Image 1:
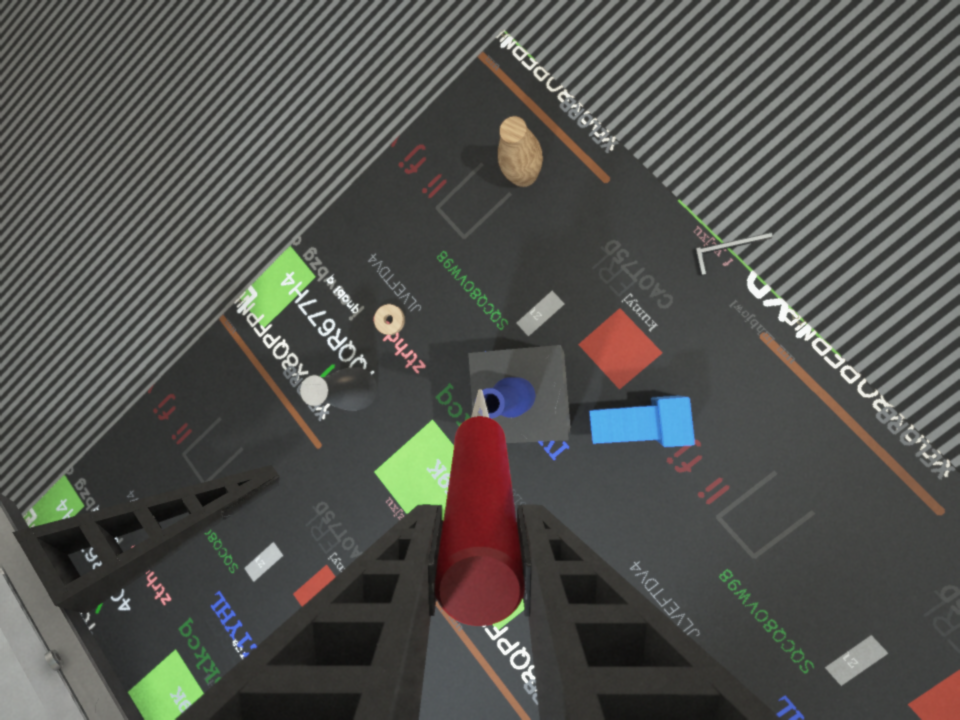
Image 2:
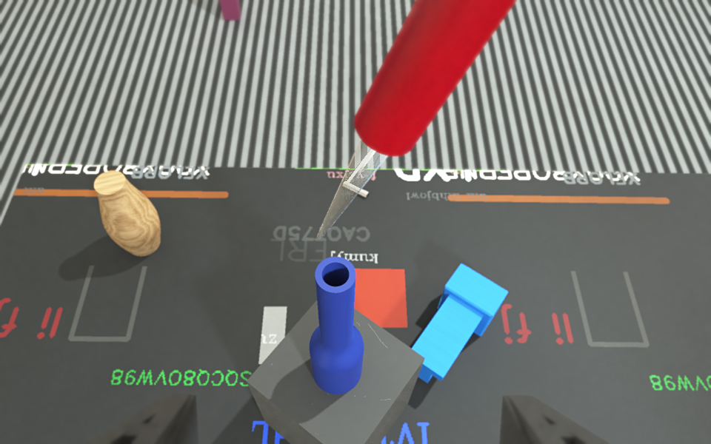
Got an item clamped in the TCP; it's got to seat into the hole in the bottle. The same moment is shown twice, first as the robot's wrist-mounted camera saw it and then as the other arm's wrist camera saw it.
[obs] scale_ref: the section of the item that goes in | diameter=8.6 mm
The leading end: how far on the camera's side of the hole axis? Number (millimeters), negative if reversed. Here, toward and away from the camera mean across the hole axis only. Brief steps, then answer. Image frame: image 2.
Leading end at x=319, y=236, hole at x=335, y=274
Gap along the axis ≈ 18.1 mm
Pushed straight in, it lands at x=321, y=265
Its miss has a component of 9.7 px farther from the camera
Scale that way ≈ 2.67 px/mm
Offset = 9.7 / 2.67 = 3.6 mm
Answer: -3.6
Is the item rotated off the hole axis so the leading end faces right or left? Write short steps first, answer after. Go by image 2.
Leading end at x=319, y=236
50 mm back along its center line: x=381, y=135
If it were straight, that would be at x=313, y=123
The difference has a component of 68.6 px right
At about 4.32 px/mm, that's 68.6 / 4.32 = 15.9 mm
Its rear end leans asin(15.9 / 50) = 19° that way, so its leading end points left
Answer: Left
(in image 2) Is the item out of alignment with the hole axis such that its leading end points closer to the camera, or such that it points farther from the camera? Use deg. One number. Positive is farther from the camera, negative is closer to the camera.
2
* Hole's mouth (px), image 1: x=489, y=403
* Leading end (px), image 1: x=480, y=391
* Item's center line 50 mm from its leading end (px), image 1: x=480, y=437
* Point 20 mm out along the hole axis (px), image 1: x=480, y=405
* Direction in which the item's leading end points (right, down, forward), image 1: [0.00, -0.22, 0.98]
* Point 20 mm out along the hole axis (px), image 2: x=335, y=243
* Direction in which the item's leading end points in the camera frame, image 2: [-0.33, 0.49, 0.80]
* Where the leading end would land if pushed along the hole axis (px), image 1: x=488, y=390
